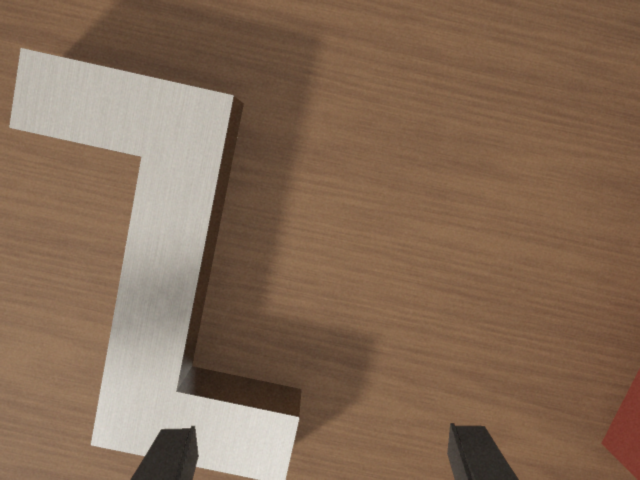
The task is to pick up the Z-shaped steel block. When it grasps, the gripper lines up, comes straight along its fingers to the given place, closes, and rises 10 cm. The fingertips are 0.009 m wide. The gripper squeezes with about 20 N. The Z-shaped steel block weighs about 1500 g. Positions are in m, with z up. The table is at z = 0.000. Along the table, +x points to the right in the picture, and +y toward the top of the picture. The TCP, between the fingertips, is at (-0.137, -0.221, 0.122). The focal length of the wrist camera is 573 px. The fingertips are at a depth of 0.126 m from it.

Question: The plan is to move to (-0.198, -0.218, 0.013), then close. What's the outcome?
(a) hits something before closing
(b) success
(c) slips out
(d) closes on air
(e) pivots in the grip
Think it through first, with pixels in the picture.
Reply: Open fingertips: (104, 305) and (239, 303)
Their height above the table: 0.013 m
Way in: clear.
The fingers overlap it by 0.017 m from their tips.
Width at the pads: 0.031 m
Once gripped, the pads press on it about 10° from head-on.
Weight: about 1500 g
Center of mass: (169, 270)
That's more twist than the pads can resist.
Answer: e

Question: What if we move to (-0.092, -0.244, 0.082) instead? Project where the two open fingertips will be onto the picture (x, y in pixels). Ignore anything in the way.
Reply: (384, 449) and (572, 447)

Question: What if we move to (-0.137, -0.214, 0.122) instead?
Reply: (196, 408) and (449, 406)

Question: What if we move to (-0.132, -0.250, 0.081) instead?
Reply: (248, 466) and (433, 464)

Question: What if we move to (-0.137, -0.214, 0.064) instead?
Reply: (235, 331) and (408, 330)

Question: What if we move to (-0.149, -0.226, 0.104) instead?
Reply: (167, 427) and (386, 425)

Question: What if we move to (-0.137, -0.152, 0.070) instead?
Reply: (228, 132) and (415, 130)
